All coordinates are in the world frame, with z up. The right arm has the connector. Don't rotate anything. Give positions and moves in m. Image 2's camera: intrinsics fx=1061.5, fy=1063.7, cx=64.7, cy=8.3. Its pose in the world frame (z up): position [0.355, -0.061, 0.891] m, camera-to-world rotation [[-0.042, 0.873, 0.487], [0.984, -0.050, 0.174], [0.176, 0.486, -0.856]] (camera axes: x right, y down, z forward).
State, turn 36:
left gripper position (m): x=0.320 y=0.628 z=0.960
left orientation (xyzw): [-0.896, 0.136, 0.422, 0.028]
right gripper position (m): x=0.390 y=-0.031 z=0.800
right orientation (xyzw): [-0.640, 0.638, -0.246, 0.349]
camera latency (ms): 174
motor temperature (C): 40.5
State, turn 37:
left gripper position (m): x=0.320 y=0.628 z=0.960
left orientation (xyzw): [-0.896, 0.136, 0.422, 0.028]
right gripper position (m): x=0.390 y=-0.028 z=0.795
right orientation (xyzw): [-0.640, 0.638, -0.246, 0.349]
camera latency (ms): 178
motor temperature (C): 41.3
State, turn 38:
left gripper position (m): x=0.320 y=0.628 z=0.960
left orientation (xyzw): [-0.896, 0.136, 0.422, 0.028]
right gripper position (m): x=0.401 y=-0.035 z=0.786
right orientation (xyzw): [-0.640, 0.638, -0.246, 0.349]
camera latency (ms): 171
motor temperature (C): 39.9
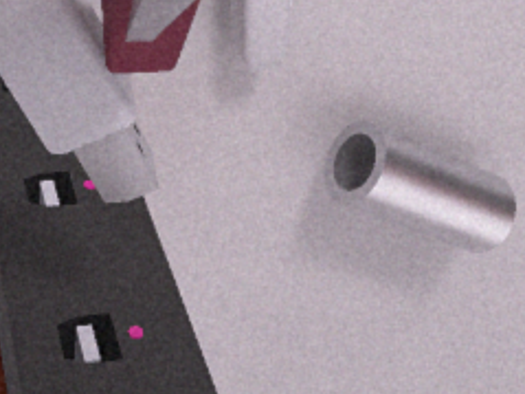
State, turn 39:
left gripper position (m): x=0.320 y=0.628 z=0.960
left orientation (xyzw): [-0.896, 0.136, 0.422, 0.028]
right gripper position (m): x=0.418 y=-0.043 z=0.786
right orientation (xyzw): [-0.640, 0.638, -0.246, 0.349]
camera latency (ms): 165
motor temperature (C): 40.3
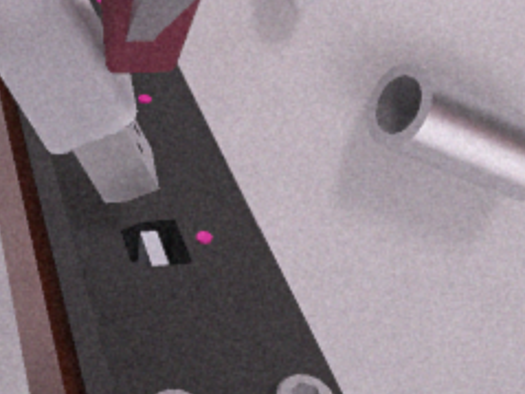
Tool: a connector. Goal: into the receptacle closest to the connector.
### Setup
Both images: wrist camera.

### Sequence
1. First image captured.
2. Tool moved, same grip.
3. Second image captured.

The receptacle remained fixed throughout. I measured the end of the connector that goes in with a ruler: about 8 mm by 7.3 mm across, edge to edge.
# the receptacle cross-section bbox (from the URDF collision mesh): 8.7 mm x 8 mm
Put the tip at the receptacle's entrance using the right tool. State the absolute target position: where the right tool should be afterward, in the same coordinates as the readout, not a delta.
x=0.427 y=-0.039 z=0.788
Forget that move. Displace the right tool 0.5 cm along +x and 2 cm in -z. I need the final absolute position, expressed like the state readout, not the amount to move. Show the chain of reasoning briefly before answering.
Now at x=0.418 y=-0.043 z=0.786
Move by x=0.005 y=0.000 z=-0.020
x: 0.418 + 0.005 = 0.423
y: -0.043 + 0.000 = -0.043
z: 0.786 - 0.020 = 0.766
Answer: x=0.423 y=-0.043 z=0.766
